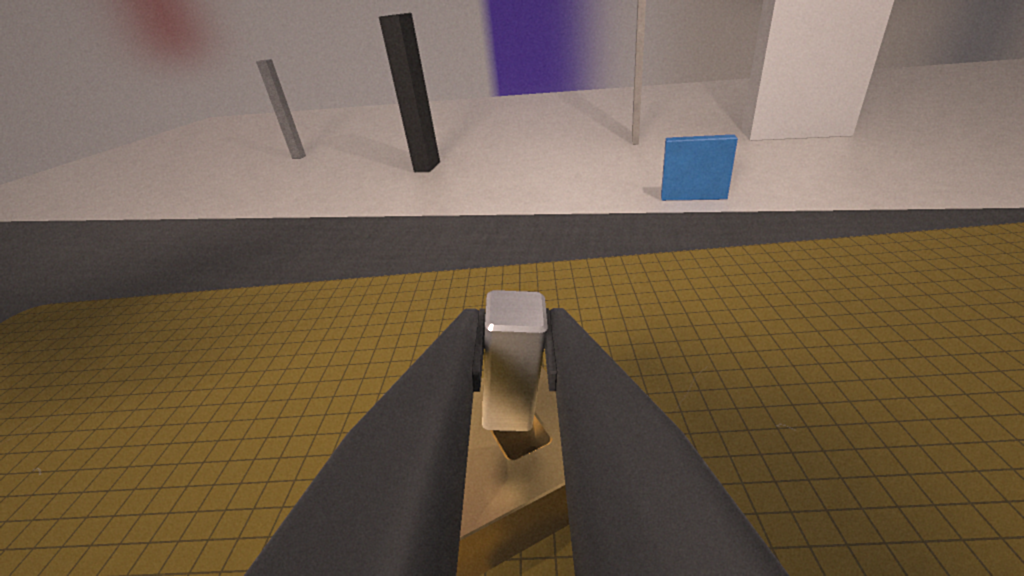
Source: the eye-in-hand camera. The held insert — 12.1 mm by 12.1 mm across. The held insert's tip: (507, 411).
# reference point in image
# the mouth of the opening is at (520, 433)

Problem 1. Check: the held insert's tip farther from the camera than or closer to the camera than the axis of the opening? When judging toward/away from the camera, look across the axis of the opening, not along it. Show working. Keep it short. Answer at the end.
Tip at (507, 411), opening at (520, 433)
Gap along the axis ≈ 11.0 mm
Pushed straight in, it lands at (511, 440)
Its miss has a component of 5.6 px closer to the camera
Scale that way ≈ 3.09 px/mm
Offset = 5.6 / 3.09 = 1.8 mm
=> closer
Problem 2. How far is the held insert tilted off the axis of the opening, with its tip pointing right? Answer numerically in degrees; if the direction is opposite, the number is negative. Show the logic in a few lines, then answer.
Tip at (507, 411)
30 mm back along its center line: (515, 322)
If it were straight, that would be at (491, 312)
The difference has a component of 21.7 px right
At about 4.82 px/mm, that's 21.7 / 4.82 = 4.5 mm
Its rear end leans asin(4.5 / 30) = 9° that way, so its tip points left
=> -9
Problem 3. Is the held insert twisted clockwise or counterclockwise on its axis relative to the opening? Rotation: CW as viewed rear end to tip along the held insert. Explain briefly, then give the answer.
Across its tip, its midline runs from (486, 410) to (528, 411)
Matched to the opening, that would run from (487, 418) to (525, 404)
So it's rolled about 26° clockwise
=> clockwise
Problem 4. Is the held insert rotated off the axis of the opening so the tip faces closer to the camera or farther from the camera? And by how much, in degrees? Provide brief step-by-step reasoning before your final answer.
Tip at (507, 411)
30 mm back along its center line: (515, 322)
If it were straight, that would be at (491, 312)
The difference has a component of 10.4 px closer to the camera
At about 2.83 px/mm, that's 10.4 / 2.83 = 3.7 mm
Its rear end leans asin(3.7 / 30) = 7° that way, so its tip points farther from the camera
=> farther, 7°
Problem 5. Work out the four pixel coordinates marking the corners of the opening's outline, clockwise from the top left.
(490, 426), (530, 408), (553, 439), (510, 460)
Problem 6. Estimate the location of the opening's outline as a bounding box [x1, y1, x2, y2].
[490, 408, 553, 460]
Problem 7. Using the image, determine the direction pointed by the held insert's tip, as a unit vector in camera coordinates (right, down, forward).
[-0.06, 0.77, 0.64]
